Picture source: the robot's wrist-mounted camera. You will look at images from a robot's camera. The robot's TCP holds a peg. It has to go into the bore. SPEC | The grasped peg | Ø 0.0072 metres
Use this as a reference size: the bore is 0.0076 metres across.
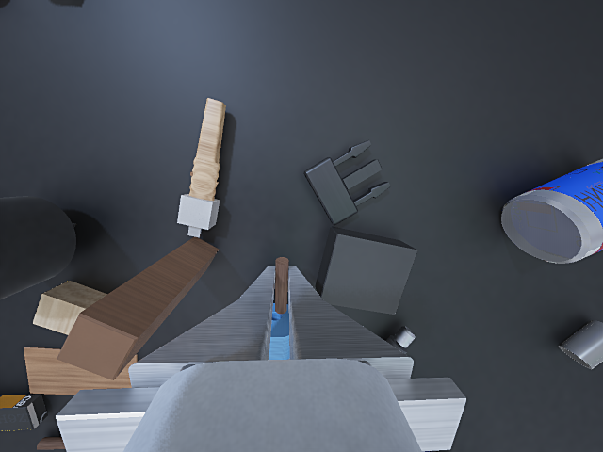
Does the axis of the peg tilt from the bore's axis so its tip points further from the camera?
Yes
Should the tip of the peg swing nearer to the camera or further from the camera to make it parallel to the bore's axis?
Nearer
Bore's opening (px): (275, 315)
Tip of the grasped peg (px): (281, 309)
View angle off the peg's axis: 44°
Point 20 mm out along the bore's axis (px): (275, 285)
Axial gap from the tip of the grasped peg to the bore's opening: 3 mm
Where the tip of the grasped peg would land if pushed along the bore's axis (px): (280, 314)
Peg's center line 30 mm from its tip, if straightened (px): (282, 263)
